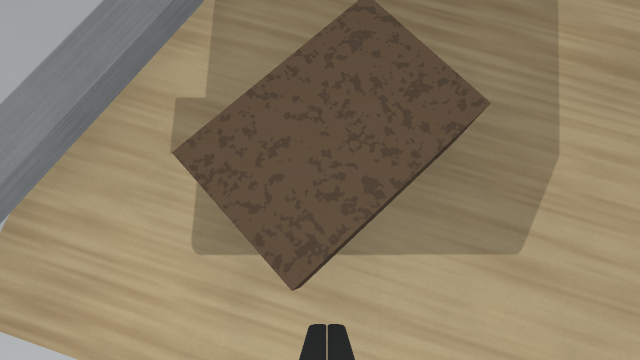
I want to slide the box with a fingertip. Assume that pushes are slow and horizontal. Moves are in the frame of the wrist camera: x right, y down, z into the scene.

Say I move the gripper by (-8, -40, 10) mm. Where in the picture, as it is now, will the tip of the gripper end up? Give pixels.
(301, 198)

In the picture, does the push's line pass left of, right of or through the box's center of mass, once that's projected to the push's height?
Left of it

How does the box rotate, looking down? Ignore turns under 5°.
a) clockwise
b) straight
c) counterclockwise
a

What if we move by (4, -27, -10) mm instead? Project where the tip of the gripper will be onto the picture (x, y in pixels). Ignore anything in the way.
(342, 248)

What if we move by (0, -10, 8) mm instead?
(326, 291)

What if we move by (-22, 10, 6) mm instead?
(259, 353)

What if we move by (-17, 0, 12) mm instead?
(276, 315)
